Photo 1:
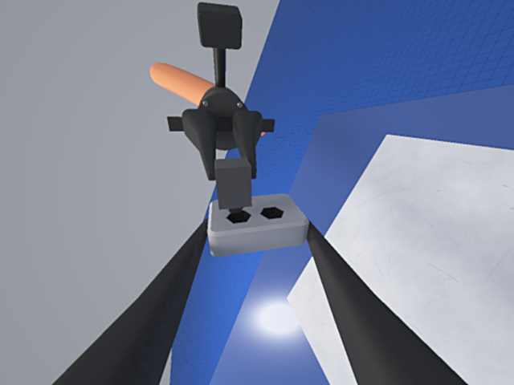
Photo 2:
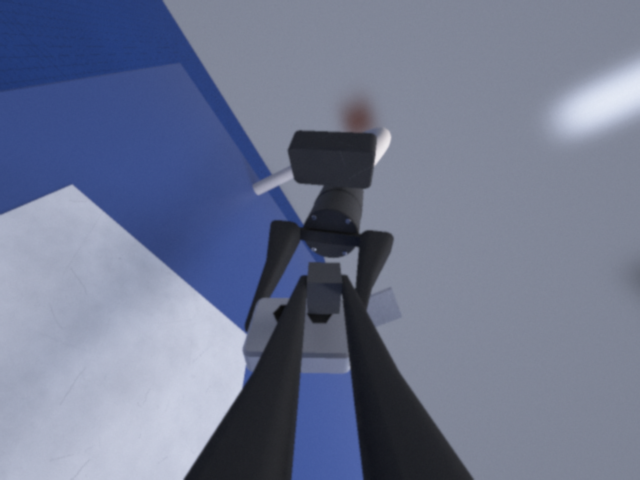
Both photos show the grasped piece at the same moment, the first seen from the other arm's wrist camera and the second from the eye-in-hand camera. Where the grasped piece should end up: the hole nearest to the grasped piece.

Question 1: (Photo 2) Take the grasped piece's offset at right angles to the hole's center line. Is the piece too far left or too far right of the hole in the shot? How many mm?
Right, 2.0 mm

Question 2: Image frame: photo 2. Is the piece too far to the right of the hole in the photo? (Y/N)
Y
